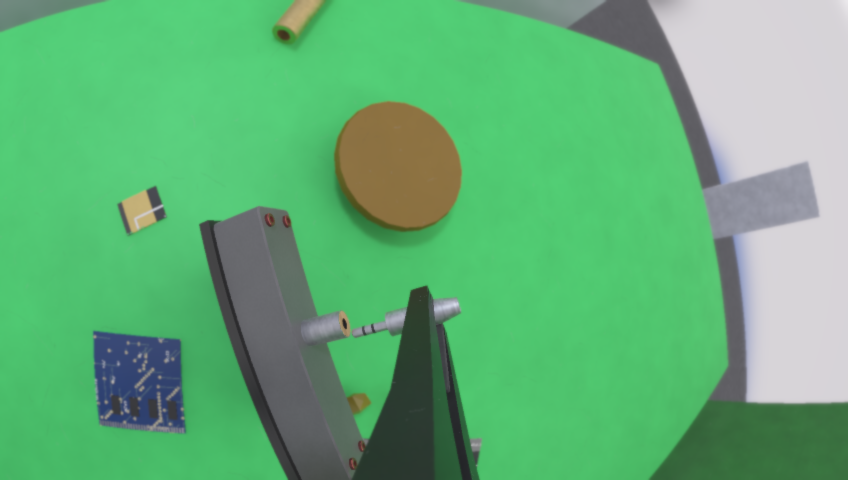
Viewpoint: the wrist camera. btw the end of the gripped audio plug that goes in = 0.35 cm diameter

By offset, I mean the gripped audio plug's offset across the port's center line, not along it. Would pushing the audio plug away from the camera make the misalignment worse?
Yes
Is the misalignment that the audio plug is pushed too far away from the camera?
Yes
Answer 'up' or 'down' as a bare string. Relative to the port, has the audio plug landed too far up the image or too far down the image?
down
